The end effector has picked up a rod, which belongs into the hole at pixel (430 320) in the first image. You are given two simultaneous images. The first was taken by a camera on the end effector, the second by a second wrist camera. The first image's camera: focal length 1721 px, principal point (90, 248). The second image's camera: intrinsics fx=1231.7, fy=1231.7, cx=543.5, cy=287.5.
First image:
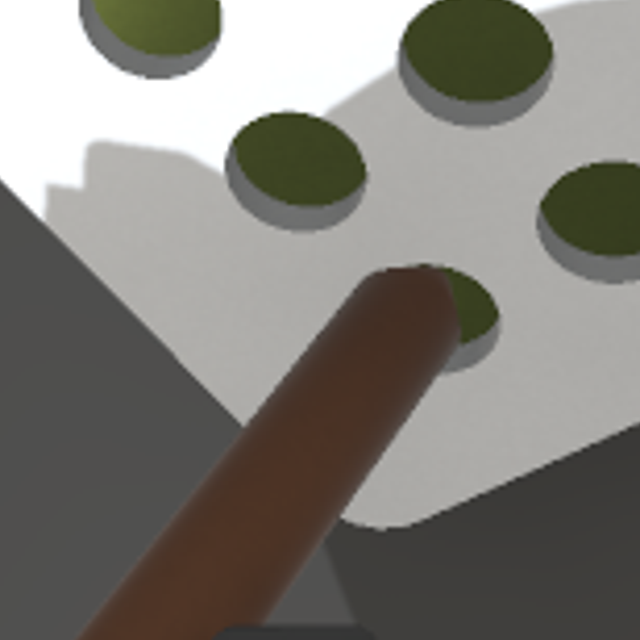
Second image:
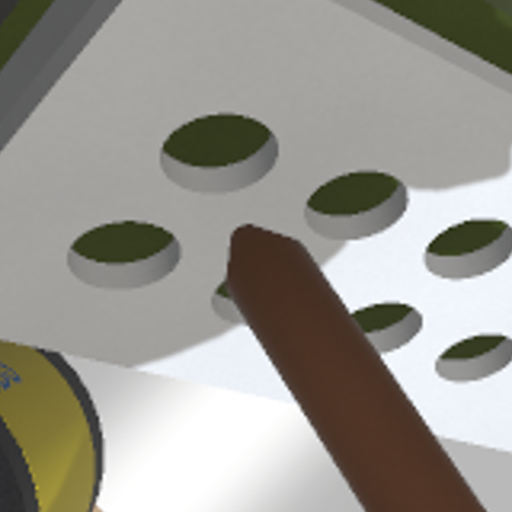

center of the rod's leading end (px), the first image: (433, 281)
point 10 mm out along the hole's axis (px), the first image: (416, 402)
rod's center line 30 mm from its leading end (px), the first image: (248, 529)
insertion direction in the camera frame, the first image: [0.26, -0.58, 0.77]
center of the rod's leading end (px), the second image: (243, 234)
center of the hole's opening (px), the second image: (220, 155)
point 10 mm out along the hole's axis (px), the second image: (235, 236)
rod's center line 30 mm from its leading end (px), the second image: (395, 465)
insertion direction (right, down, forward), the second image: [-0.28, -0.79, 0.54]
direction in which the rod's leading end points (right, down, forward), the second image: [-0.55, -0.69, 0.47]
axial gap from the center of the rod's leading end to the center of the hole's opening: 4 mm
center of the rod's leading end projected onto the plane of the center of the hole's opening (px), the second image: (237, 201)
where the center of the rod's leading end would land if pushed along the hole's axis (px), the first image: (438, 248)
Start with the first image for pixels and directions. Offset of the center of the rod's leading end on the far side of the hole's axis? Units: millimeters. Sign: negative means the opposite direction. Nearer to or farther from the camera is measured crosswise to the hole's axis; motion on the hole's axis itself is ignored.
-7
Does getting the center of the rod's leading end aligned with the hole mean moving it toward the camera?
no
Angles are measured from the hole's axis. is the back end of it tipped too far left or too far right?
left
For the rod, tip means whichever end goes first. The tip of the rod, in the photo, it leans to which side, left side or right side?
right
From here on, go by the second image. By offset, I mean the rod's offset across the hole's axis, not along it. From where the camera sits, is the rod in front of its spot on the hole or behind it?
behind
